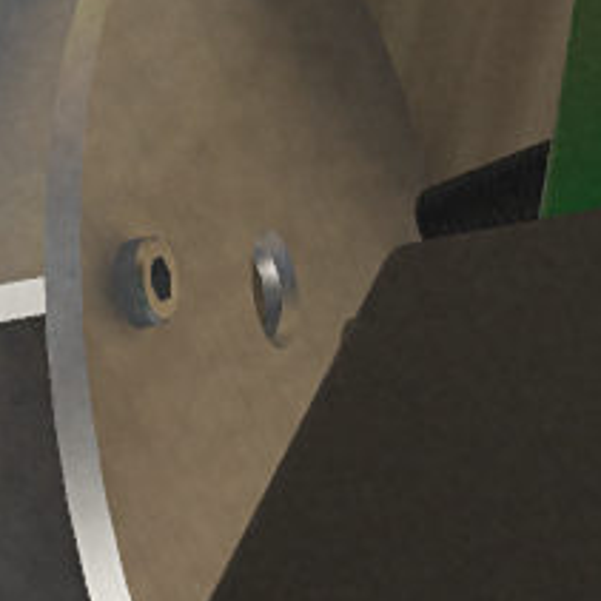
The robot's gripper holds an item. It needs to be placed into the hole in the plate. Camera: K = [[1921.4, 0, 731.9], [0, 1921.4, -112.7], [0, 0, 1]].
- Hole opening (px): [275, 289]
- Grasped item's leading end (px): [438, 222]
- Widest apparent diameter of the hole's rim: 93 px
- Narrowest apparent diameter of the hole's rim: 35 px
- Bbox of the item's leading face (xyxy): [413, 188, 461, 258]
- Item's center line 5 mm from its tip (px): [486, 203]
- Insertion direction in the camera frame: [-0.97, 0.20, 0.11]
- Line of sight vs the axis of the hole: 68°
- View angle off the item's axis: 53°
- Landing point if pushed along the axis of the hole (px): [261, 255]
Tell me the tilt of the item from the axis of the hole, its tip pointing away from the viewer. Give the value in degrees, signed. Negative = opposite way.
21
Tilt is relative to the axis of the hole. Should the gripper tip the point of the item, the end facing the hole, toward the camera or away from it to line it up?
Toward the camera
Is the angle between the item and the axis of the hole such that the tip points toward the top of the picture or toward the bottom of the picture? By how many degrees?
Down, 8°
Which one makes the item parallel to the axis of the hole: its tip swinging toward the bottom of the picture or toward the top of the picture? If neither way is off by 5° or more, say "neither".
Up
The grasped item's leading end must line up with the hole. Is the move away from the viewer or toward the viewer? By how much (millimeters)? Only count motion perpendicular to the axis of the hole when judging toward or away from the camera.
Away, 2.1 mm
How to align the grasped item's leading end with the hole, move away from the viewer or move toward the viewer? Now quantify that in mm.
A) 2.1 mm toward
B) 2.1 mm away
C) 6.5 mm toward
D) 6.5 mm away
B
